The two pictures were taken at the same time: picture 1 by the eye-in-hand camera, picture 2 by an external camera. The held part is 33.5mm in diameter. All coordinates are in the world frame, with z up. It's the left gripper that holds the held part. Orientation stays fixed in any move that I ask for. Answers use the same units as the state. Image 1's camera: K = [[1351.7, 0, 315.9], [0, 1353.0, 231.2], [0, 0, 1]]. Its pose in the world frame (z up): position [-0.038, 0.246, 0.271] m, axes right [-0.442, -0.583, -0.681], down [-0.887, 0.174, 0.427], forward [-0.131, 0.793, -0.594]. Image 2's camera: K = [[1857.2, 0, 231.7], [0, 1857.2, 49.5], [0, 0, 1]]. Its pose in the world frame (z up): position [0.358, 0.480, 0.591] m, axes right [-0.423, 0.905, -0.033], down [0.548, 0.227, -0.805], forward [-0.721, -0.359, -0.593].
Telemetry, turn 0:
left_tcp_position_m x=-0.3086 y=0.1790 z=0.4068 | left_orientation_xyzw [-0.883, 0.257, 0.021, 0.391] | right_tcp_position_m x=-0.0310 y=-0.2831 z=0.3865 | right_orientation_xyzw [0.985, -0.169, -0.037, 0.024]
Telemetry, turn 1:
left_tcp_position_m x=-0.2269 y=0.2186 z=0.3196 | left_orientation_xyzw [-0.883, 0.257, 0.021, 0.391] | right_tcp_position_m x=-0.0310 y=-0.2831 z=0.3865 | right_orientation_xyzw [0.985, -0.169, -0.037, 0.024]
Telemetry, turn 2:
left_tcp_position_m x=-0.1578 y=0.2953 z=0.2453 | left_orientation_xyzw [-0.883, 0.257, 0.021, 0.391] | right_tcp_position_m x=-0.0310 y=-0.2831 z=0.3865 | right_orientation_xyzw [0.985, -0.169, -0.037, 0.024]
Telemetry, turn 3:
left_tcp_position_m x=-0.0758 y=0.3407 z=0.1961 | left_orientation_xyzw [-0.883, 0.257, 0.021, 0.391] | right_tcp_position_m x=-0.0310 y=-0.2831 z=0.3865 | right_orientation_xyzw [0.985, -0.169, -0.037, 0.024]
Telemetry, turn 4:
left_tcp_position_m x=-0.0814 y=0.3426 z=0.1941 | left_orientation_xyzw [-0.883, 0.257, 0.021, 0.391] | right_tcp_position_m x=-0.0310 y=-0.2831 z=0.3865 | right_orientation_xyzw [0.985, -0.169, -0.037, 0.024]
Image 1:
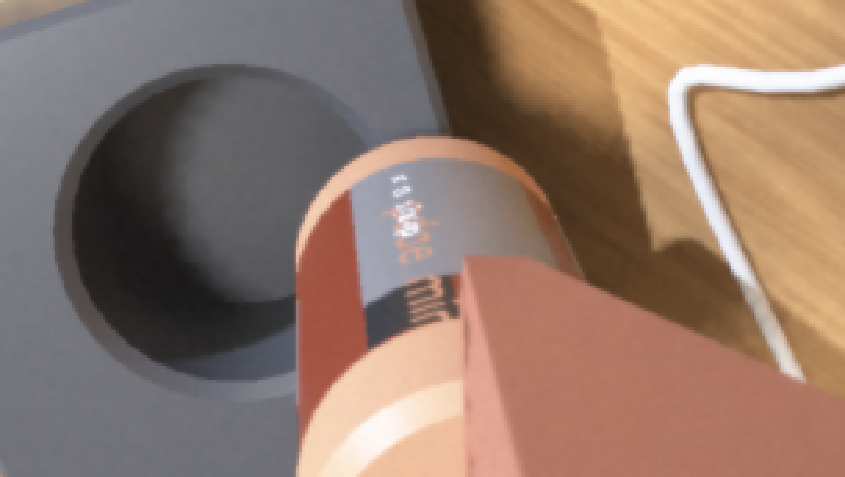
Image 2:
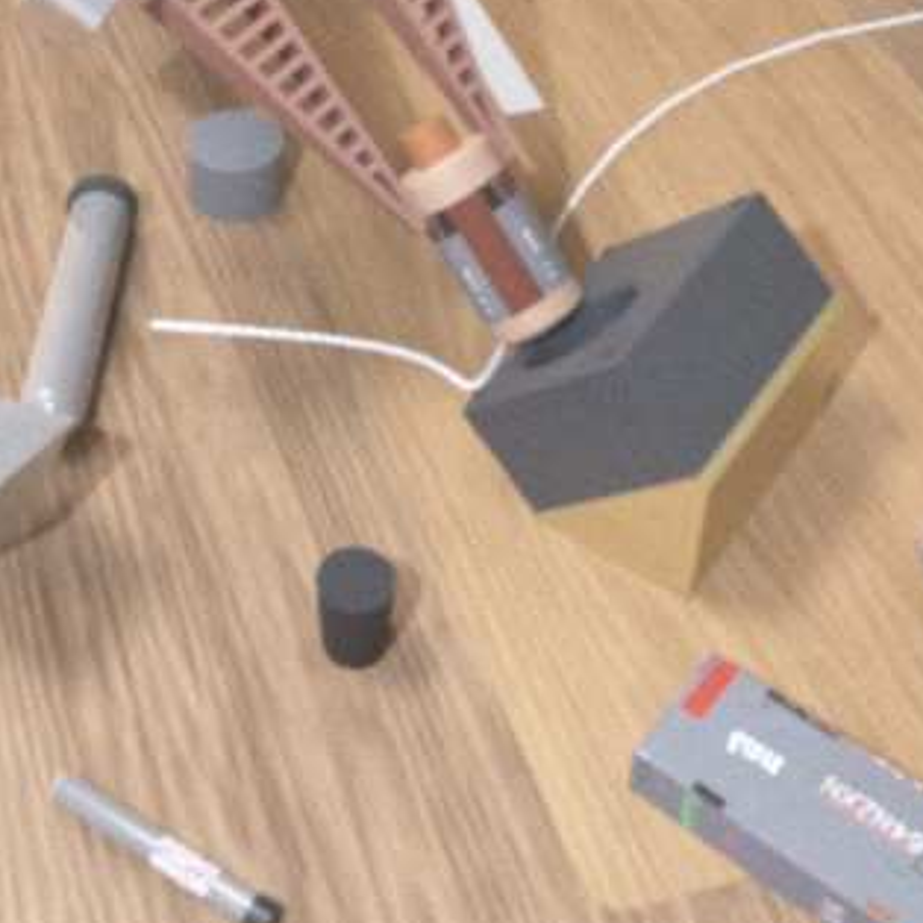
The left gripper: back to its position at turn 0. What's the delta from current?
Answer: x=-0.2272 y=-0.1636 z=0.2127
